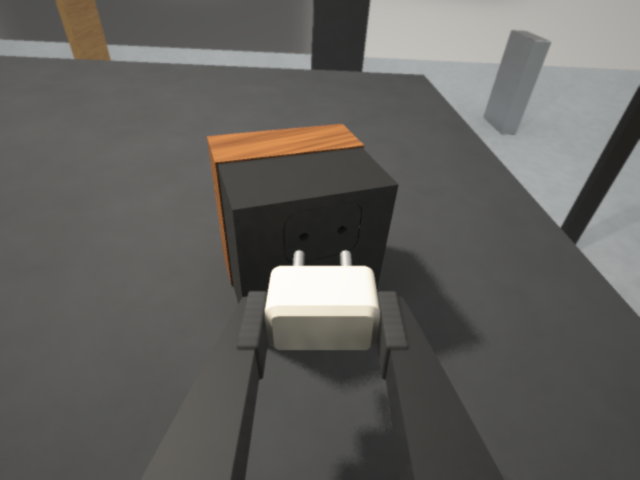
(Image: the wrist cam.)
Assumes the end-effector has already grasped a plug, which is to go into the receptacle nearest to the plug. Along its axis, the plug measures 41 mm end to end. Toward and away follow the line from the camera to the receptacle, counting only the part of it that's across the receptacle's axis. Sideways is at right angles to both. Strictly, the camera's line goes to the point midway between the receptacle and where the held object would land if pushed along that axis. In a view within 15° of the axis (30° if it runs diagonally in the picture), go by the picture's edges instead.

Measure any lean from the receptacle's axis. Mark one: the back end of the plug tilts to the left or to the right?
left

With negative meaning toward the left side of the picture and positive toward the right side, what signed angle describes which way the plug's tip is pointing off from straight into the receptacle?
+17°

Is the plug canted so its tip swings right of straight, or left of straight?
Right

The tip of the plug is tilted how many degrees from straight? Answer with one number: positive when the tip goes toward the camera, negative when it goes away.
-11°

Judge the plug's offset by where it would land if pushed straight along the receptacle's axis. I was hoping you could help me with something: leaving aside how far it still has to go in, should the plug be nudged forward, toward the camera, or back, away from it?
back

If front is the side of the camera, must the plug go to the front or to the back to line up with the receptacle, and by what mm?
To the back, 8.5 mm.

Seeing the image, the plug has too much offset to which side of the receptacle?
The left

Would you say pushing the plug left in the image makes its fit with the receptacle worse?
Yes

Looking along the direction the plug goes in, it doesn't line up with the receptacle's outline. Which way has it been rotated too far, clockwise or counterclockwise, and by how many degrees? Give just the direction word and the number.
counterclockwise 3
